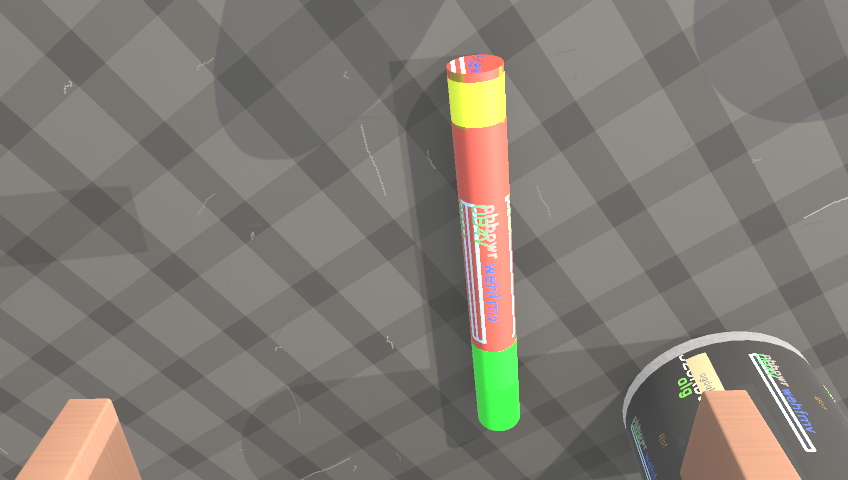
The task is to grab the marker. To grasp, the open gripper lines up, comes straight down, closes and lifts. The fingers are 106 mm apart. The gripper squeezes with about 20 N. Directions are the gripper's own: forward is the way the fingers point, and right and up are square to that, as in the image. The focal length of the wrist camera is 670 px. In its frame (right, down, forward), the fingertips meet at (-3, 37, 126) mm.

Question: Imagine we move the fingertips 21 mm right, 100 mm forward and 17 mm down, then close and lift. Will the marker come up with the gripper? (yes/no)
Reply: yes

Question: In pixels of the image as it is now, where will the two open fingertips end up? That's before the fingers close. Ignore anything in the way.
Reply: (317, 234) and (641, 229)

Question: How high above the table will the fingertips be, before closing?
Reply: 5 mm

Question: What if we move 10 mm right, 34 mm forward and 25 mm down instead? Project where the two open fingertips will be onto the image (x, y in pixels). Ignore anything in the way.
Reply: (242, 402) and (666, 396)
